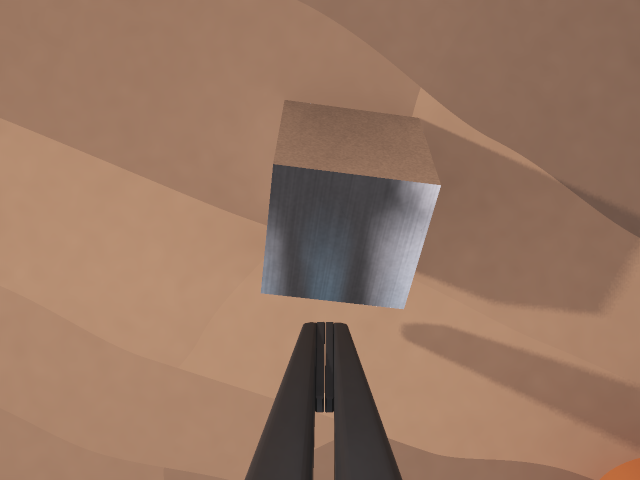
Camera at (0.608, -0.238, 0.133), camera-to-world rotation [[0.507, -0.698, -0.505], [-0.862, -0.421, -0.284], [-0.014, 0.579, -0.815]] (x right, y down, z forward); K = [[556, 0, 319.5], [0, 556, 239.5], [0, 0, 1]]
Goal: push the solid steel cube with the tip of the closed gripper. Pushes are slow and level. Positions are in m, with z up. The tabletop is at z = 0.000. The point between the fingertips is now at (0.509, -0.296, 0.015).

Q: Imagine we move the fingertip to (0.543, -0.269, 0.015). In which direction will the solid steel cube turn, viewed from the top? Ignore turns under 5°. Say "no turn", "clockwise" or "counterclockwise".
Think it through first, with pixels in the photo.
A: The push goes from (325, 328) to (298, 201).
In the photo, it goes mostly up.
The center of mass is at (342, 202).
The push's line passes left of the center of mass.
Pushing up, left of the center of mass, turns it clockwise.
Answer: clockwise

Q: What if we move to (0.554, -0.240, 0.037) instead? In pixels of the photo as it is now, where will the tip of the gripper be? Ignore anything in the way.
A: (190, 149)

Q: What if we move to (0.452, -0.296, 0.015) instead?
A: (240, 431)
